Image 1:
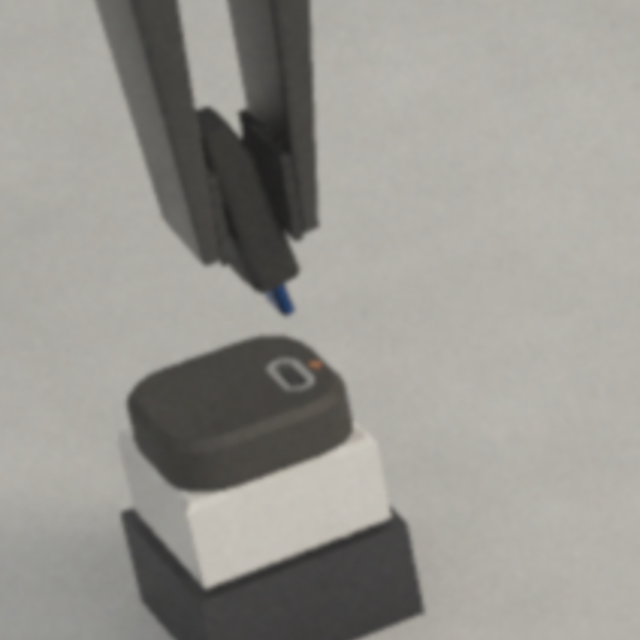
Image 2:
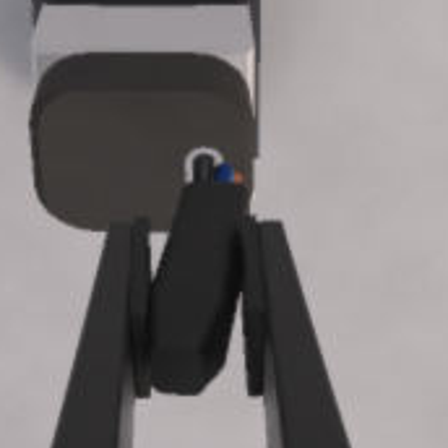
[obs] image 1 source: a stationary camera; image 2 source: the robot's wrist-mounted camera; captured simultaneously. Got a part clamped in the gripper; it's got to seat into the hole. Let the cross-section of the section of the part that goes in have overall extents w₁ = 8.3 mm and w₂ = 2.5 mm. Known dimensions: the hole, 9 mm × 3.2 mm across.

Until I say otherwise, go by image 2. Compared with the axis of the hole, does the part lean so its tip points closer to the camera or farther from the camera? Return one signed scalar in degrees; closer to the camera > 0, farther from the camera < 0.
0
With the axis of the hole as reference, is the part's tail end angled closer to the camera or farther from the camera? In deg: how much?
0°
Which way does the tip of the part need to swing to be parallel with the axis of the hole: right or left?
Left
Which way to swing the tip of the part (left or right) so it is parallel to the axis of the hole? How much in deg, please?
Left, 10°
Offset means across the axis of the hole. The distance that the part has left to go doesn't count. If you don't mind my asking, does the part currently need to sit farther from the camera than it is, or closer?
farther
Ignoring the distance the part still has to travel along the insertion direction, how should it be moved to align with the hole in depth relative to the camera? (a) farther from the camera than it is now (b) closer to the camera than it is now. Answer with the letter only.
a
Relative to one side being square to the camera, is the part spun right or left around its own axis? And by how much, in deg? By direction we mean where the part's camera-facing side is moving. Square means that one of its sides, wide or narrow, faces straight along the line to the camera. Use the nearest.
Left, 11°
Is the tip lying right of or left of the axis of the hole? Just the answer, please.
Right
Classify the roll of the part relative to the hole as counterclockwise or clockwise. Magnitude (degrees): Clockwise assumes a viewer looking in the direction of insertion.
0°
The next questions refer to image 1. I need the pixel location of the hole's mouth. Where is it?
(290, 374)
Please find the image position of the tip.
(281, 305)
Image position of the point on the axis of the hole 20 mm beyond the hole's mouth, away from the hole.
(268, 267)
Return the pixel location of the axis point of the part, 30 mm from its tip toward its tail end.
(217, 153)
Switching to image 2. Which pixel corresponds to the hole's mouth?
(204, 177)
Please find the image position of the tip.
(224, 186)
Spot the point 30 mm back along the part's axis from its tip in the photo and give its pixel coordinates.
(186, 334)
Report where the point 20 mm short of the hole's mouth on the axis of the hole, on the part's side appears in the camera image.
(207, 262)
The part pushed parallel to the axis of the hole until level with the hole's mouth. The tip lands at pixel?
(221, 148)
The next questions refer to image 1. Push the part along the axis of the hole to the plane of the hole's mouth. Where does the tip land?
(291, 356)
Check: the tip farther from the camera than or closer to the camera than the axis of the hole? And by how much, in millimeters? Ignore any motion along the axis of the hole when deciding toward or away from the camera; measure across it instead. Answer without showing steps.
Farther, 5.7 mm
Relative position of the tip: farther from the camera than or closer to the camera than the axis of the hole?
Farther
